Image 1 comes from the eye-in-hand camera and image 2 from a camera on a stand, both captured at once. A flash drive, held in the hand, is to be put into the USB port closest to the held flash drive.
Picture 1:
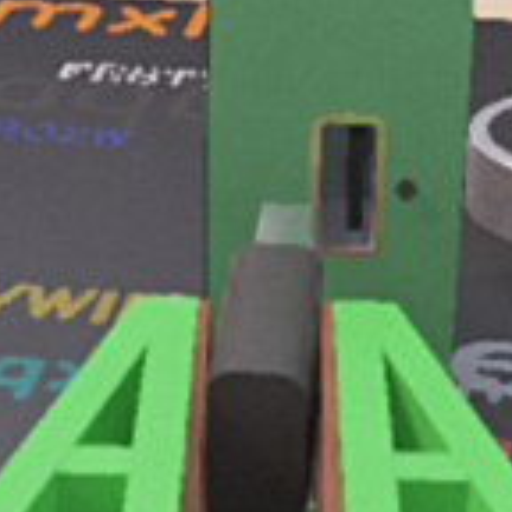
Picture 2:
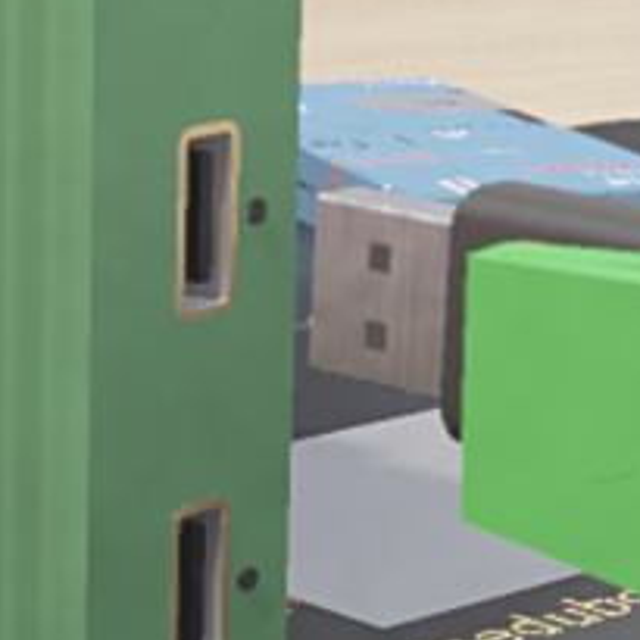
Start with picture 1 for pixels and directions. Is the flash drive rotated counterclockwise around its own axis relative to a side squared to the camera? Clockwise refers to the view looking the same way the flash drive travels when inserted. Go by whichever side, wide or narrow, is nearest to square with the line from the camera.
yes
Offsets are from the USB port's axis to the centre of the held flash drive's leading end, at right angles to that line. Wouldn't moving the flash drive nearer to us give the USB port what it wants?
Yes
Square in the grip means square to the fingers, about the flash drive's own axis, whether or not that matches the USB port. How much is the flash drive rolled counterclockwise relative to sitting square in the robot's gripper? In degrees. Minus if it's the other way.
0
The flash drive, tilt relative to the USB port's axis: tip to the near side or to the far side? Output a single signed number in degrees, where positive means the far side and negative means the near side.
-1
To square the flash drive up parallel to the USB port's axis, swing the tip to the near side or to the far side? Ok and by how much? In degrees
far side, 1 degree
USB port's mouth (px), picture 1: (346, 187)
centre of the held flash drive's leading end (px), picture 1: (287, 266)
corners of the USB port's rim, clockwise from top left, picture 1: (320, 122), (378, 123), (372, 250), (316, 249)
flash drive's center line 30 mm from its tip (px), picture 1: (257, 454)
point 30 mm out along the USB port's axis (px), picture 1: (349, 340)
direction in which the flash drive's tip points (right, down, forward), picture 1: [0.09, -0.48, 0.87]
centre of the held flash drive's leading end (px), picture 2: (332, 276)
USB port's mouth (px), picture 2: (207, 221)
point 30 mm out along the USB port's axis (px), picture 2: (571, 283)
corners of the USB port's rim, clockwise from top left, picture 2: (185, 138), (232, 129), (228, 302), (182, 313)
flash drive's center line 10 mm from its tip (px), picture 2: (452, 303)
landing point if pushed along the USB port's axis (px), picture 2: (160, 245)
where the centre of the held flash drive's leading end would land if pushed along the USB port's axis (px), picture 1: (290, 195)
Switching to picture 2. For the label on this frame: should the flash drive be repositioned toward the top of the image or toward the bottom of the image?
Top
